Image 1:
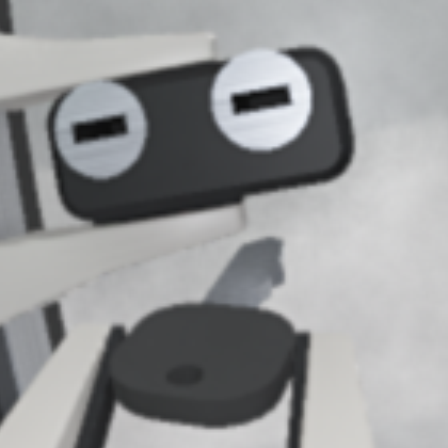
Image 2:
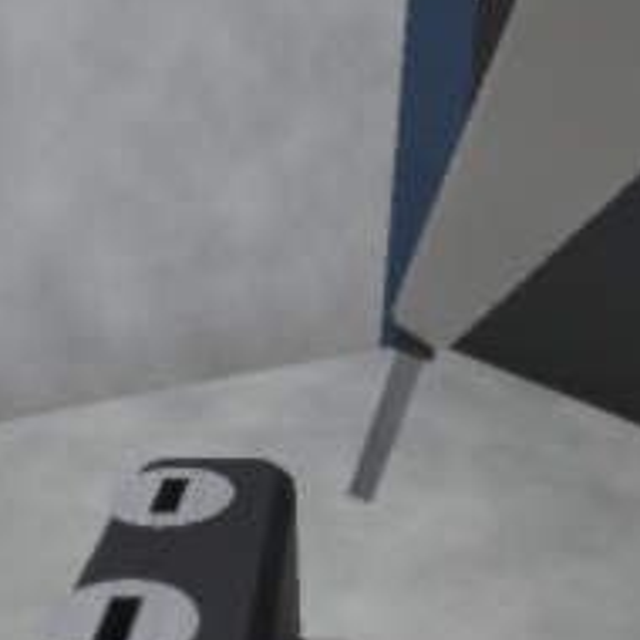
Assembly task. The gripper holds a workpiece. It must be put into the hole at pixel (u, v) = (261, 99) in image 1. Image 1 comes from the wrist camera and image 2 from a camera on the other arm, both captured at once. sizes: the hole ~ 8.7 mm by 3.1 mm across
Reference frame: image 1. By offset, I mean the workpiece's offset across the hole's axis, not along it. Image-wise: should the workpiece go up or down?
Up
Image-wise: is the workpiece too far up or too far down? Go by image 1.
Too far down
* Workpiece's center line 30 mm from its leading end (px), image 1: (205, 360)
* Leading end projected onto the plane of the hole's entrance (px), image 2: (359, 502)
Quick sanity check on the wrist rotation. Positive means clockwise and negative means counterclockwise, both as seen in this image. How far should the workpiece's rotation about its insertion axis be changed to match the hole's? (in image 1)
-10°
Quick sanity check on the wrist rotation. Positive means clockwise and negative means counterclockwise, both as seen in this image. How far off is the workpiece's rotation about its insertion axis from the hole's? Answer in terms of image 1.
10°
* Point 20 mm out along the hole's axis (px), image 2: (153, 318)
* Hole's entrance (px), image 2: (169, 495)
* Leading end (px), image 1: (275, 245)
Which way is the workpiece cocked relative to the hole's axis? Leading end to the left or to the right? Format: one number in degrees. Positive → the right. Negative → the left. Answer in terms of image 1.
10
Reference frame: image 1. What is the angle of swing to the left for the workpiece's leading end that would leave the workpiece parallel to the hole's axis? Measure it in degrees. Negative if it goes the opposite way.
10
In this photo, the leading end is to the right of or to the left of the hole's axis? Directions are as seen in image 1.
Right
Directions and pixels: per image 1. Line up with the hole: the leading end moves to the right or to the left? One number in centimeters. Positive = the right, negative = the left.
-0.21
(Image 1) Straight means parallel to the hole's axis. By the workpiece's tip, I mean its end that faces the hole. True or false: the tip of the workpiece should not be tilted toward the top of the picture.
True
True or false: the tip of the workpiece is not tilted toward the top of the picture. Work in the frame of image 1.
False
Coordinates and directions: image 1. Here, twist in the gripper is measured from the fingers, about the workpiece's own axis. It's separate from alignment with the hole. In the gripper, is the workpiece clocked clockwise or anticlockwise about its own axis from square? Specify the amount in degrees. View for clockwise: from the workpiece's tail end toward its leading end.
Anticlockwise, 2 degrees
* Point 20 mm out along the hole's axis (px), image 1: (240, 93)
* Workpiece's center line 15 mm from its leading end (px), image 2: (401, 380)
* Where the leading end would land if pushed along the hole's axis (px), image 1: (276, 245)
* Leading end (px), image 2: (359, 496)
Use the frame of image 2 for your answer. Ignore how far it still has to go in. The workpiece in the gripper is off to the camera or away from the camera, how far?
To the camera, 4.0 mm.
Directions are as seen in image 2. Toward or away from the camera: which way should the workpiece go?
Away from the camera
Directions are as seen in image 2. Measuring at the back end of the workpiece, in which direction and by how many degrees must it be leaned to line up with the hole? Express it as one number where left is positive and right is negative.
+14°
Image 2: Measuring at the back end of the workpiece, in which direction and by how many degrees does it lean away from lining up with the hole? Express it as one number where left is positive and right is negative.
-14°
